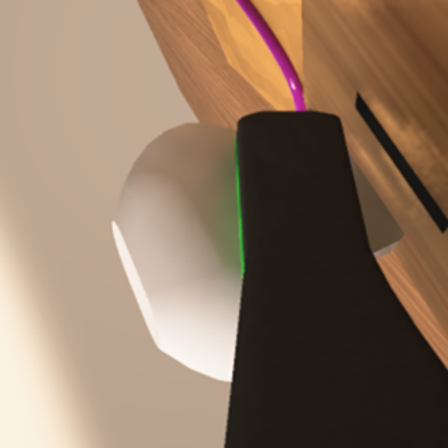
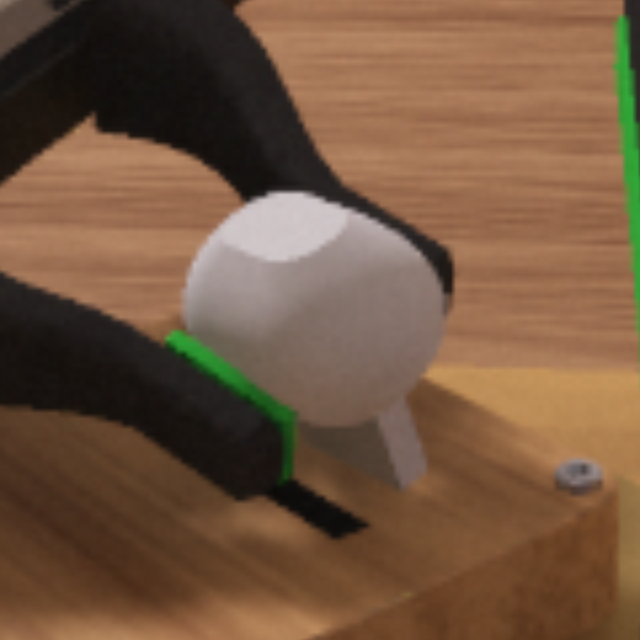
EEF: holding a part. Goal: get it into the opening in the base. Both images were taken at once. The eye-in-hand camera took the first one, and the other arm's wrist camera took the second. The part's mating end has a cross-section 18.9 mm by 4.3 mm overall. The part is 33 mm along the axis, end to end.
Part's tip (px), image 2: (365, 457)
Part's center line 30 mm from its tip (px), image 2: (291, 250)
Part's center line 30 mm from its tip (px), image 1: (161, 271)
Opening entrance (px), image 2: (303, 502)
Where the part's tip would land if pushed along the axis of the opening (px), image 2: (367, 484)
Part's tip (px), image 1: (361, 182)
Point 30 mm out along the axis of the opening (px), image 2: (282, 268)
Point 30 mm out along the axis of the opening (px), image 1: (185, 273)
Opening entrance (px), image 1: (398, 160)
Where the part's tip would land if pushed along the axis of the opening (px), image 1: (384, 170)
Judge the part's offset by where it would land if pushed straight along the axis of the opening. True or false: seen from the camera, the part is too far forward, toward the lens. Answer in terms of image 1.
False
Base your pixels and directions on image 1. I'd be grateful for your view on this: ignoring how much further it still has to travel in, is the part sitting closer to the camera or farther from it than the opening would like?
farther
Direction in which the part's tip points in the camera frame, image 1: [0.89, -0.30, 0.33]
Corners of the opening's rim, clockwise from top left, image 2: (239, 481), (273, 467), (371, 525), (336, 540)
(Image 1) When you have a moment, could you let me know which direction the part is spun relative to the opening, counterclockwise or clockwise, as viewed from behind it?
Counterclockwise
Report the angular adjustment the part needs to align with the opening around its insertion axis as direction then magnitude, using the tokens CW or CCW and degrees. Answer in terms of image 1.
CW 2
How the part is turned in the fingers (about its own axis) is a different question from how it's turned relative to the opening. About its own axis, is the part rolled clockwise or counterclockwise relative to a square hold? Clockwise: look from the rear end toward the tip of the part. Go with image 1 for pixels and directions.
Clockwise
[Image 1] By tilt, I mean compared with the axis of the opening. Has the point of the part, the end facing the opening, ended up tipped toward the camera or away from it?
Away from it
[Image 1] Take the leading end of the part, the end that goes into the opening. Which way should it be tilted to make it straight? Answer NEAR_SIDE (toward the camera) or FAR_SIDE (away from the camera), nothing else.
NEAR_SIDE
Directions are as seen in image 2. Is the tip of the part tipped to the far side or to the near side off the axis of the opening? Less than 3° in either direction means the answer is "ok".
Far side
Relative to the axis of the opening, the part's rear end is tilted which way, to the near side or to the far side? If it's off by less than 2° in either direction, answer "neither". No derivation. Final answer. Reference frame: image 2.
Near side
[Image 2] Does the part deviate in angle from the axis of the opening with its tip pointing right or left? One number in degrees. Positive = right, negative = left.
13
